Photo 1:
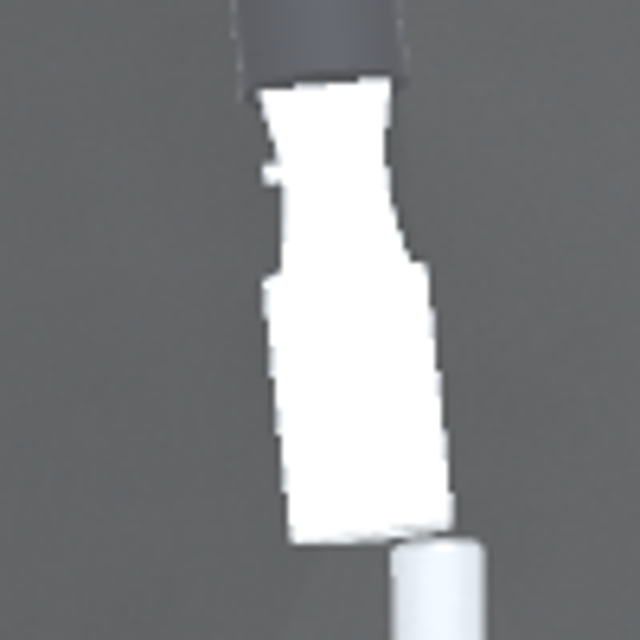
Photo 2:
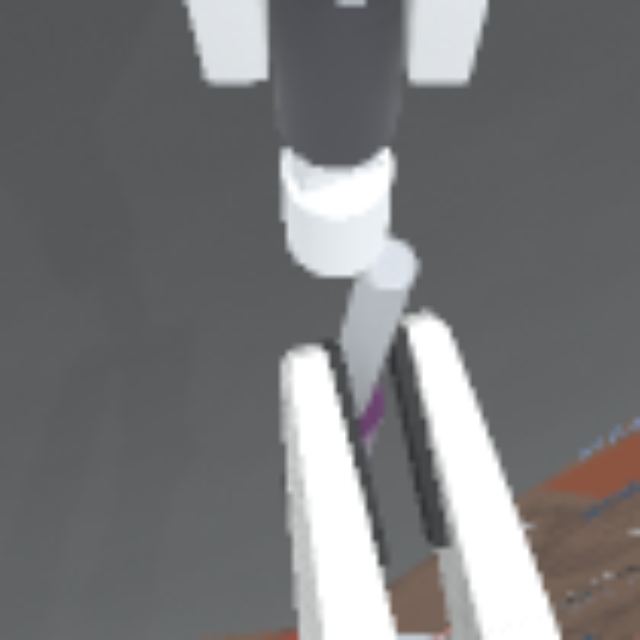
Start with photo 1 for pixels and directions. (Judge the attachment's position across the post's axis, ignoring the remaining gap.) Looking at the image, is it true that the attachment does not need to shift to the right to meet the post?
No
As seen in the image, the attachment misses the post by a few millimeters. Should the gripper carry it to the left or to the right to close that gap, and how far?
To the right, 4 mm
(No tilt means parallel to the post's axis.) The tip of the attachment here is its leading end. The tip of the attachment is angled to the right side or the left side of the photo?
It is angled to the right side.
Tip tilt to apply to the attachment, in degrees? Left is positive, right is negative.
+5°
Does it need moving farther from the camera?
No.
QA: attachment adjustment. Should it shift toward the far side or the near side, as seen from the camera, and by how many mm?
Near side, 5 mm
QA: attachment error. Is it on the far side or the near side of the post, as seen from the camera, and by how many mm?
Far side, 5 mm
